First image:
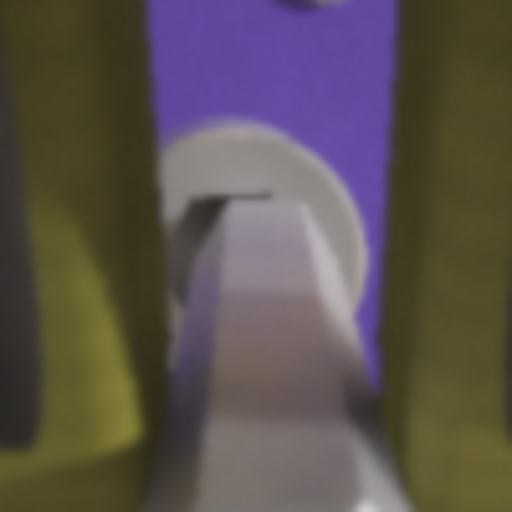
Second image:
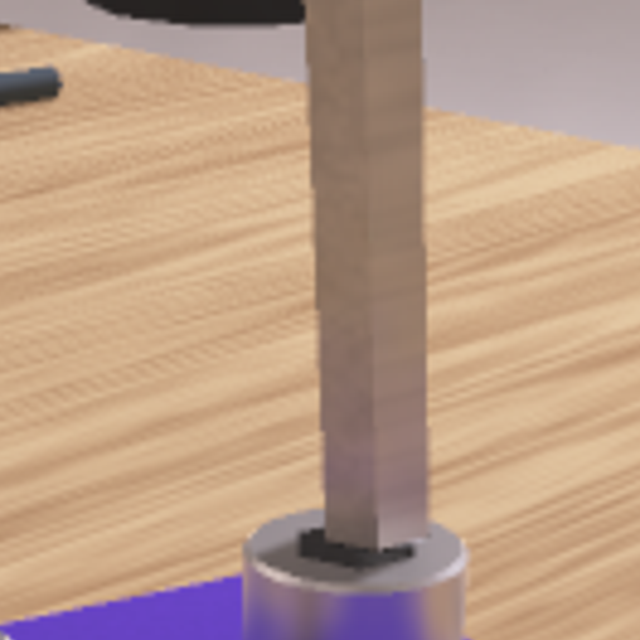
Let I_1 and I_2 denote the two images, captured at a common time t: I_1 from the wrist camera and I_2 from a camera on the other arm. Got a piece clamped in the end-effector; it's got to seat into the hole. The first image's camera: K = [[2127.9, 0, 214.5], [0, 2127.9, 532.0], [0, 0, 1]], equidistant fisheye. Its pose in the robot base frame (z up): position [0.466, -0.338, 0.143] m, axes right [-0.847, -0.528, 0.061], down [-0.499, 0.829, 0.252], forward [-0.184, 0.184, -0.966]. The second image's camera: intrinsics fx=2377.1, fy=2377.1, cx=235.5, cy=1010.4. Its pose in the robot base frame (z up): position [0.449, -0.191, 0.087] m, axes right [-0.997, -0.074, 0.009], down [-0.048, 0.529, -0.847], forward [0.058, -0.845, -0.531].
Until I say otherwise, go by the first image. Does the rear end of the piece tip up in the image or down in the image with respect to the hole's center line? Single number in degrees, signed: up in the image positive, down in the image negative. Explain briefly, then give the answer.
Tip at [265, 259]
50 mm back along its center line: [275, 486]
If it were straight, that would be at [410, 480]
The difference has a component of 5.8 px down in the image
At about 33.78 px/mm, that's 5.8 / 33.78 = 0.2 mm
Its rear end leans asin(0.2 / 50) = 0° that way
Answer: 0
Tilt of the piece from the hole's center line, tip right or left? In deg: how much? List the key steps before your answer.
Tip at [265, 259]
50 mm back along its center line: [275, 486]
If it were straight, that would be at [410, 480]
The difference has a component of 134.6 px left
At about 34.45 px/mm, that's 134.6 / 34.45 = 3.9 mm
Its rear end leans asin(3.9 / 50) = 4° that way, so its tip points right
Answer: right, 4 deg
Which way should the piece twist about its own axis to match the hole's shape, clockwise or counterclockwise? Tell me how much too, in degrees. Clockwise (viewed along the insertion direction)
counterclockwise, 2 deg
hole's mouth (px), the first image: [233, 262]
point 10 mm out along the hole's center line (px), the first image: [248, 289]
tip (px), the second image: [377, 533]
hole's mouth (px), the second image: [355, 544]
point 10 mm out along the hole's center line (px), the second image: [361, 383]
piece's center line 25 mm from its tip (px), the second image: [365, 112]
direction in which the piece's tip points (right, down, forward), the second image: [0.06, 0.82, 0.56]
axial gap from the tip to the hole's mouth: 0.4 mm
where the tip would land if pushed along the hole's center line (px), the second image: [376, 539]
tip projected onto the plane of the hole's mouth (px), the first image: [264, 258]
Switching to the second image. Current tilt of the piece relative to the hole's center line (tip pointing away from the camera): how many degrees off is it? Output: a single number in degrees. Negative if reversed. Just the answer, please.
2
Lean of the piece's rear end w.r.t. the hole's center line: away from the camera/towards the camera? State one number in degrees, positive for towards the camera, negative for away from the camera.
2
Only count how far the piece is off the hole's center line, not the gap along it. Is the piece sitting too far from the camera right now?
Yes
